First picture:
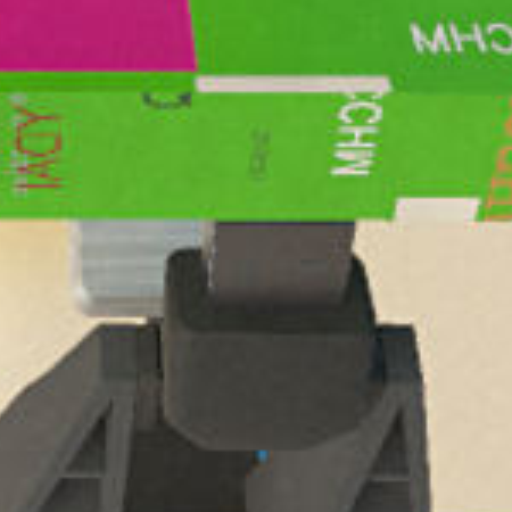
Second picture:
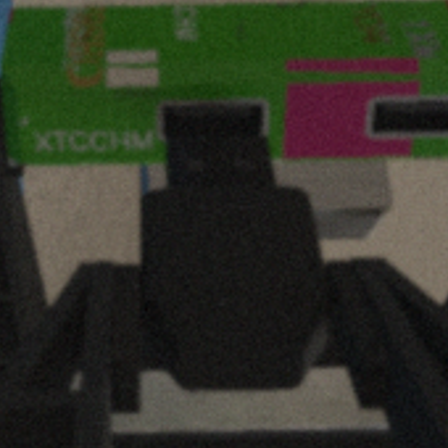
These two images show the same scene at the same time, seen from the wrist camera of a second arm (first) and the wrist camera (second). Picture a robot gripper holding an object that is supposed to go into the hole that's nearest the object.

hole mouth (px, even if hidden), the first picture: [288, 153]
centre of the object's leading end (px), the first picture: [281, 201]
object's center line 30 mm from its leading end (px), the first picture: [254, 405]
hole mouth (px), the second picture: [212, 120]
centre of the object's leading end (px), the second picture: [215, 150]
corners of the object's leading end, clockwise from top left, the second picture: [164, 135], [267, 133], [266, 164], [164, 166]
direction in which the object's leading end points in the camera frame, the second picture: [0.00, -0.49, 0.87]
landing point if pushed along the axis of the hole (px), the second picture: [212, 120]
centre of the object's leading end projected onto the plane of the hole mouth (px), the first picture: [288, 153]
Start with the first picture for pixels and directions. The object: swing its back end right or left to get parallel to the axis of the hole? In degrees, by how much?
0°
